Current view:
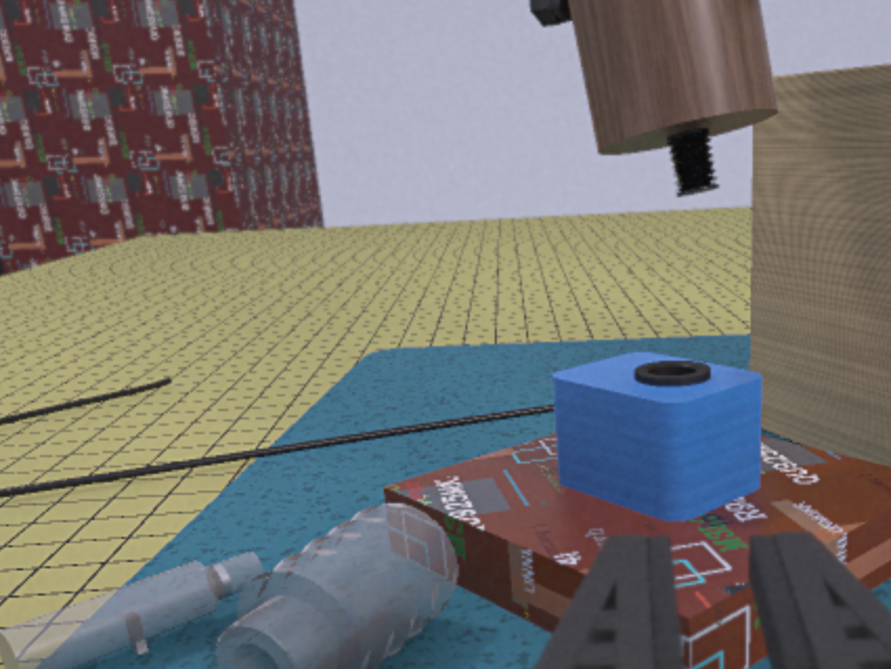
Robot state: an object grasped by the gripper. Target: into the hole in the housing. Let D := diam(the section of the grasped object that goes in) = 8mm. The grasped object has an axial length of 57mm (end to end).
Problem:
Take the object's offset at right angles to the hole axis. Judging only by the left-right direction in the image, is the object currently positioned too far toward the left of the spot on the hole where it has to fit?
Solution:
No

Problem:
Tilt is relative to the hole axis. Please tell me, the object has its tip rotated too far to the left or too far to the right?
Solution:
Too far to the right.

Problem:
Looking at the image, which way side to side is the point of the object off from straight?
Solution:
Right

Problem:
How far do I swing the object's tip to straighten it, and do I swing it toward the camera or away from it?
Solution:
7°, away from the camera
